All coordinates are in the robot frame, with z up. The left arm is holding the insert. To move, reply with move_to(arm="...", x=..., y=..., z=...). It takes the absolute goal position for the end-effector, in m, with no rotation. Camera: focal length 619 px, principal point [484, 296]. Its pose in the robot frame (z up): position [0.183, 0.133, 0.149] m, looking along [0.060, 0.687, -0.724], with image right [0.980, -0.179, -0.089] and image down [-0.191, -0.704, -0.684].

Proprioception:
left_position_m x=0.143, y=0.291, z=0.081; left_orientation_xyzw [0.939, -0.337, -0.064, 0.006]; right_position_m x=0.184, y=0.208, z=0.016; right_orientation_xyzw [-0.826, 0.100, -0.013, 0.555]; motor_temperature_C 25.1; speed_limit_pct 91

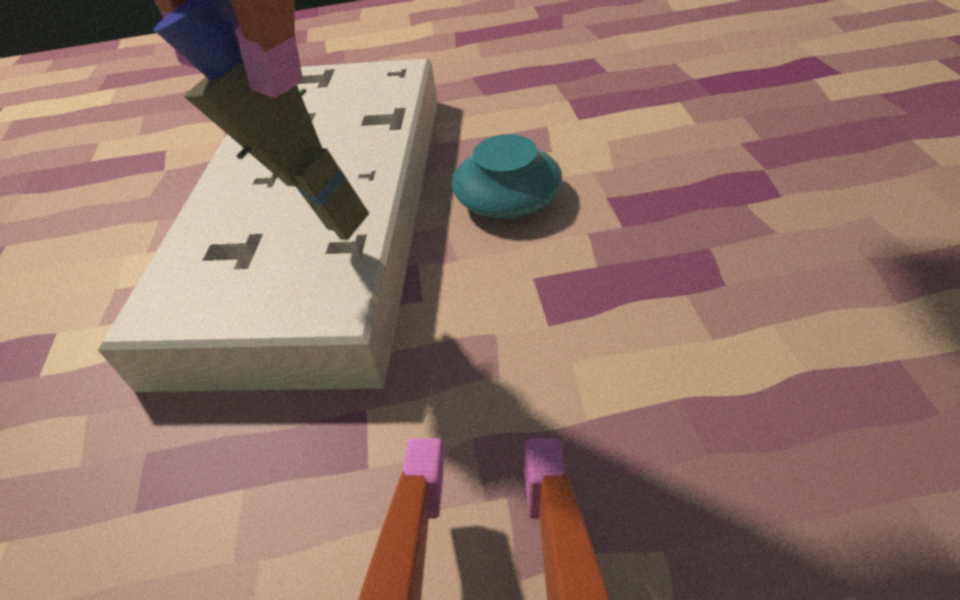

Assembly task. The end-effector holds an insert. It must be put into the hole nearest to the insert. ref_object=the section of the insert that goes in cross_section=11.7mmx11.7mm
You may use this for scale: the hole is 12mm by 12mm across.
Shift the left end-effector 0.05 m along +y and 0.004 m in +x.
move_to(arm="left", x=0.147, y=0.341, z=0.081)
